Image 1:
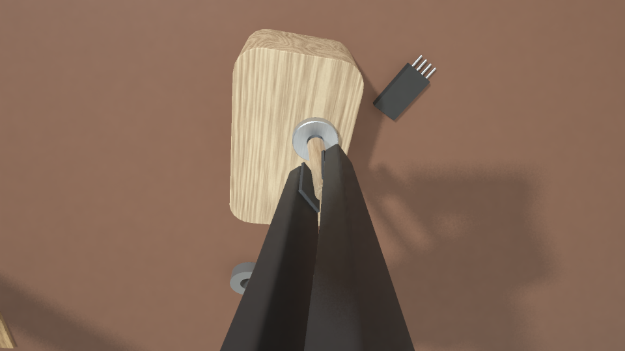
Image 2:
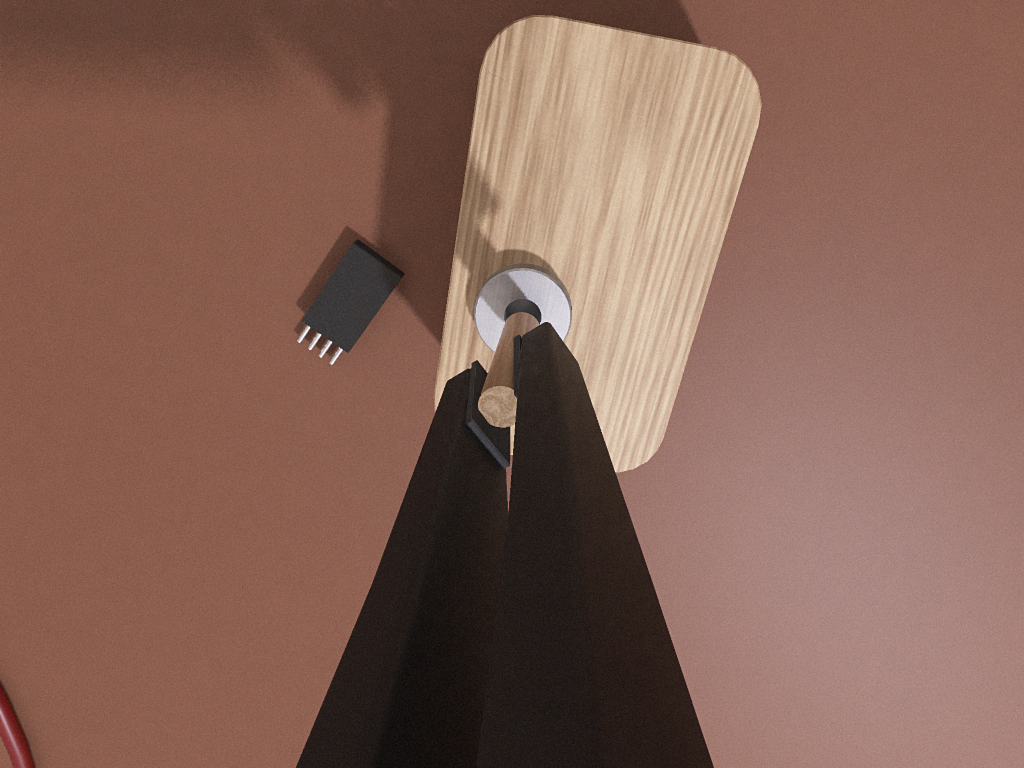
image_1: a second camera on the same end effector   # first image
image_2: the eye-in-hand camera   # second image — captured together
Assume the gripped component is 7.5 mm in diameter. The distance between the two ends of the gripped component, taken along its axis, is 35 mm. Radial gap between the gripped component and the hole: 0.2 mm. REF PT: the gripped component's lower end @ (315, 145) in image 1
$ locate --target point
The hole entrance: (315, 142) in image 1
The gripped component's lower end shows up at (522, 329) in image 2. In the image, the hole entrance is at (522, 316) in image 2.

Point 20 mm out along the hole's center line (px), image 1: (318, 167)
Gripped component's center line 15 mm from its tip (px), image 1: (319, 163)
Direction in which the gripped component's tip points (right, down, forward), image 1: [-0.11, -0.54, 0.83]
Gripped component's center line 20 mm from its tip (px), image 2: (511, 369)
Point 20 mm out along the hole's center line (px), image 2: (517, 351)
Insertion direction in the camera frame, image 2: [0.06, -0.41, 0.91]
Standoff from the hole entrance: 4.4 mm
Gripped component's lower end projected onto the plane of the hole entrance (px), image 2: (523, 322)
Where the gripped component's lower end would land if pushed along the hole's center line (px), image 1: (315, 140)
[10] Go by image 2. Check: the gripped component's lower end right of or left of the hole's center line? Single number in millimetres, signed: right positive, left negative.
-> +0.2
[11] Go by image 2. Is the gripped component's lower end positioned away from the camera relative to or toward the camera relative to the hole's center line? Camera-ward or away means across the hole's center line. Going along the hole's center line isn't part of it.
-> Away
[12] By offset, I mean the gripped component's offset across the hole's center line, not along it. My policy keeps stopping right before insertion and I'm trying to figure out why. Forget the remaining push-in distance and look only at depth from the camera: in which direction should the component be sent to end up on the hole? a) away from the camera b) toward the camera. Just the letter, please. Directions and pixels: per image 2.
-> b
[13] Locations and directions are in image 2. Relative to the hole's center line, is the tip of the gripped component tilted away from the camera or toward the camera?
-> Toward
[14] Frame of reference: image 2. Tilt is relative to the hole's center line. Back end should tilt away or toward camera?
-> toward
